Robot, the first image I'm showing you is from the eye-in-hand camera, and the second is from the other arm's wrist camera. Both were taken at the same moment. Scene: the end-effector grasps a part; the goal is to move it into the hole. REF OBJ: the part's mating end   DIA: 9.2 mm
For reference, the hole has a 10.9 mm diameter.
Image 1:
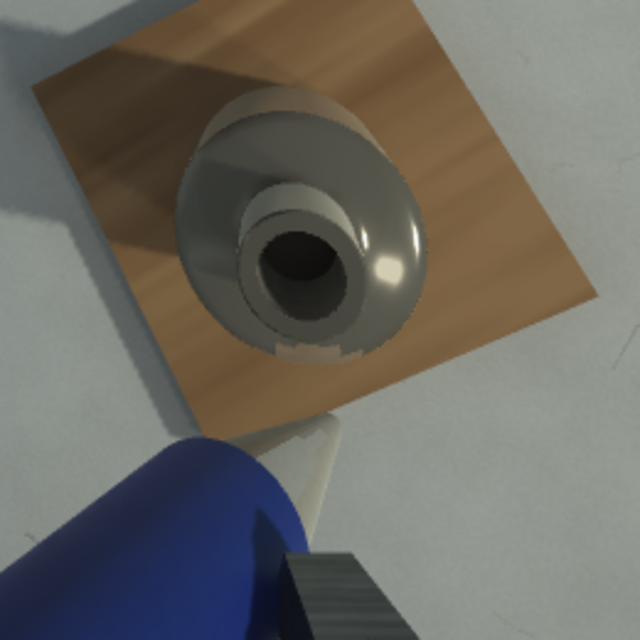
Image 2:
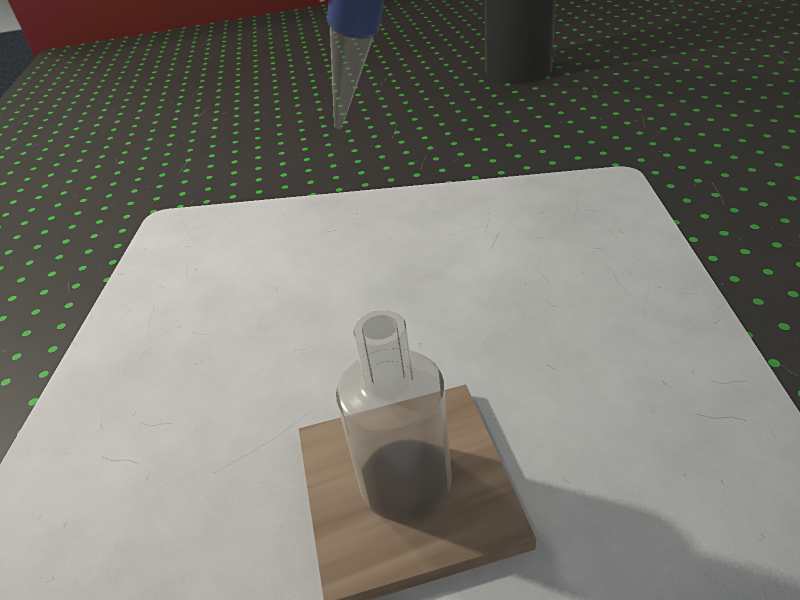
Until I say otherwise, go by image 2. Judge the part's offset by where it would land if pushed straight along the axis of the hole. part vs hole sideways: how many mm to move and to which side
1.7 mm, right
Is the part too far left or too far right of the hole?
left
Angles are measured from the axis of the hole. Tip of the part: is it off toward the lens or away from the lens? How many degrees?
Away from the lens, 7.1°
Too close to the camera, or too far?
Too close.
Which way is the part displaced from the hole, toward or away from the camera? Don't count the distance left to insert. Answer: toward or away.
toward
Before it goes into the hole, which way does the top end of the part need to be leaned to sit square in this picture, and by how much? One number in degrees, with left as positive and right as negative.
16.6°
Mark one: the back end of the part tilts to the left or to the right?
right
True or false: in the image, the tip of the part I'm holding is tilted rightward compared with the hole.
False
